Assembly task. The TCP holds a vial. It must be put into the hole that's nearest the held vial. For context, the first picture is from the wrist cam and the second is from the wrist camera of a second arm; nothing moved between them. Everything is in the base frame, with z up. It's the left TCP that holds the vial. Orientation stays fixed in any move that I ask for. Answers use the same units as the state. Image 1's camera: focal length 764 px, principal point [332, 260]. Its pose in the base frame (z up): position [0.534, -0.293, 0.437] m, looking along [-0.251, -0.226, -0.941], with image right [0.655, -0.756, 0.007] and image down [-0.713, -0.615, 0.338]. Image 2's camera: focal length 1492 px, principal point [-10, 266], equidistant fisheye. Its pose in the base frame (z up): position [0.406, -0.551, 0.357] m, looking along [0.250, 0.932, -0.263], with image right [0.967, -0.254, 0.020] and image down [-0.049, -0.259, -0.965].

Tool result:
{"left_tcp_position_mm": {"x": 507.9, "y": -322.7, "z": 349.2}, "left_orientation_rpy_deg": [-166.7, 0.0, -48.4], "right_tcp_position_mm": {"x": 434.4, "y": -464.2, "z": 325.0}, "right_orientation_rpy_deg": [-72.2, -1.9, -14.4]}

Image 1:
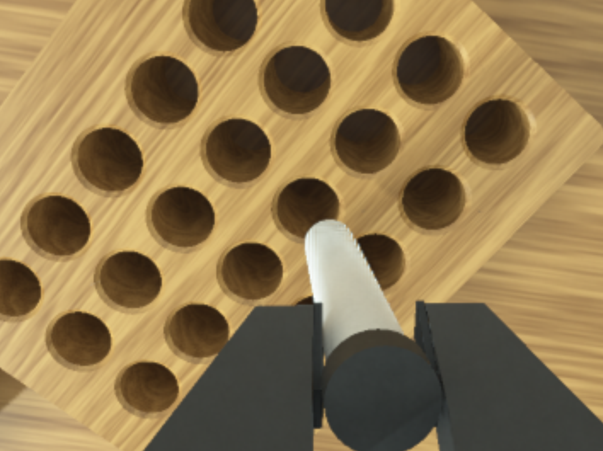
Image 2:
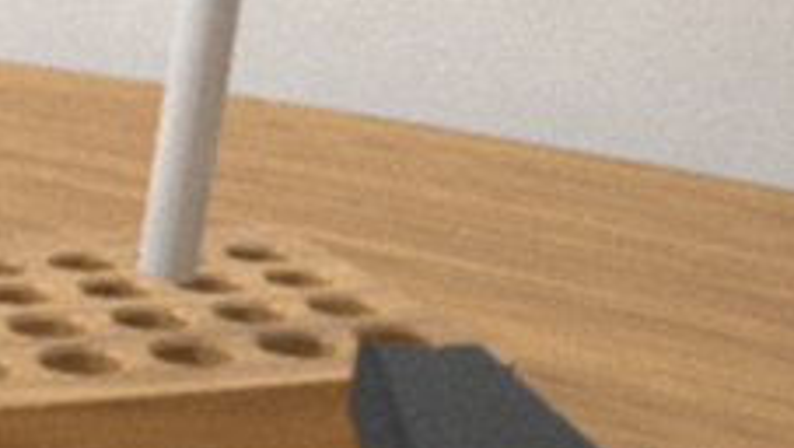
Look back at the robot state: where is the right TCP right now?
{"x": 434.4, "y": -464.2, "z": 325.0}
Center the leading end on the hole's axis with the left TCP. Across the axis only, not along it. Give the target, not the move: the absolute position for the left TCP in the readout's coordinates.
{"x": 508.3, "y": -316.4, "z": 349.2}
